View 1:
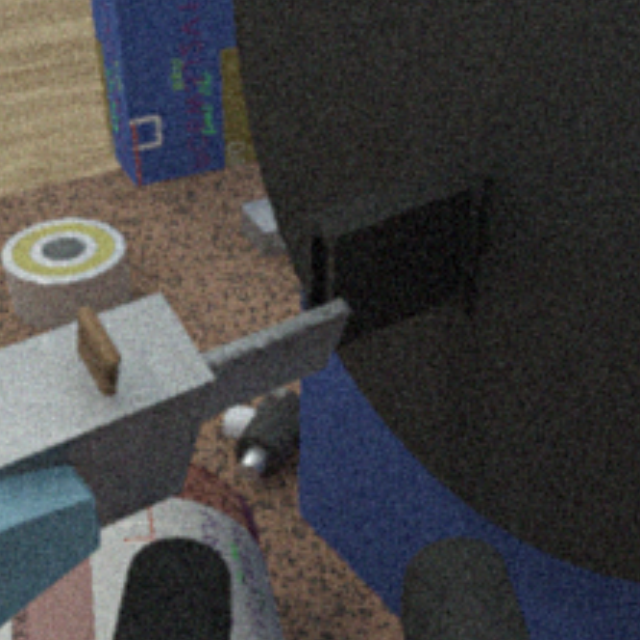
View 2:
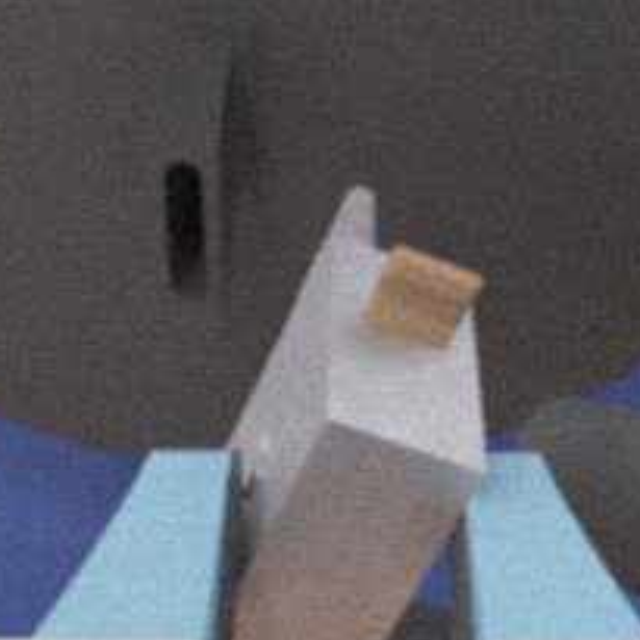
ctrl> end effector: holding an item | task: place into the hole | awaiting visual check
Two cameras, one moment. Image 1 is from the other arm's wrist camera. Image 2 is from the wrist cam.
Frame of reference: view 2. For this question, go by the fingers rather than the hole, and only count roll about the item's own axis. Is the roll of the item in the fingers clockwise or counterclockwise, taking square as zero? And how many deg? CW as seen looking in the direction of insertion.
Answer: 23° clockwise
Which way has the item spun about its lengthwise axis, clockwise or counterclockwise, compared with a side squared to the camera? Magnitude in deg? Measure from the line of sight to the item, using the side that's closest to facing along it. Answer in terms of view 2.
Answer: 22° clockwise
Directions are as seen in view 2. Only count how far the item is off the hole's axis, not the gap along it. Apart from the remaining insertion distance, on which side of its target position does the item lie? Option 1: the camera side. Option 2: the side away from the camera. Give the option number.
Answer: 1
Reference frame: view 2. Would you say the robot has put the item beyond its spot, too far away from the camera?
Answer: No
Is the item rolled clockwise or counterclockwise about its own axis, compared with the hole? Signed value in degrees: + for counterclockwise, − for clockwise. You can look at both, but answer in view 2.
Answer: -23
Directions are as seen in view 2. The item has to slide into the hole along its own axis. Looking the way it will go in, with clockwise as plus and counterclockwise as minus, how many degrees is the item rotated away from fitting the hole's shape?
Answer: +23°
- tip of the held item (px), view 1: (332, 335)
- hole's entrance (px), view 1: (318, 285)
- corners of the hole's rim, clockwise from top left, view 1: (311, 231), (328, 242), (325, 336), (310, 324)
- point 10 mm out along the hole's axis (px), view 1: (255, 309)
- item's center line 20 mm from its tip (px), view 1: (185, 396)
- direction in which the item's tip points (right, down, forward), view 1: [0.83, -0.39, 0.40]
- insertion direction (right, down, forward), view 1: [0.83, -0.39, 0.40]
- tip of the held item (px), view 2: (335, 247)
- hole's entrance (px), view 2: (185, 232)
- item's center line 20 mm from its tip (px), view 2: (333, 377)
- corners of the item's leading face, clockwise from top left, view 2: (352, 185), (374, 194), (319, 305), (297, 297)
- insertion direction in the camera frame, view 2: [0.00, -0.62, 0.78]
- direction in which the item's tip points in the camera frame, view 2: [0.00, -0.62, 0.78]
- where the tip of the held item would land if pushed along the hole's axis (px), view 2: (336, 202)
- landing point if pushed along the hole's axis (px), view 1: (385, 313)
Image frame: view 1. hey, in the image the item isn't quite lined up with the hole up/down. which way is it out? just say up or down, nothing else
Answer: down
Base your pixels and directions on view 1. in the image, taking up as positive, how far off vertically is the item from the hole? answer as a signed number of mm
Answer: -6 mm
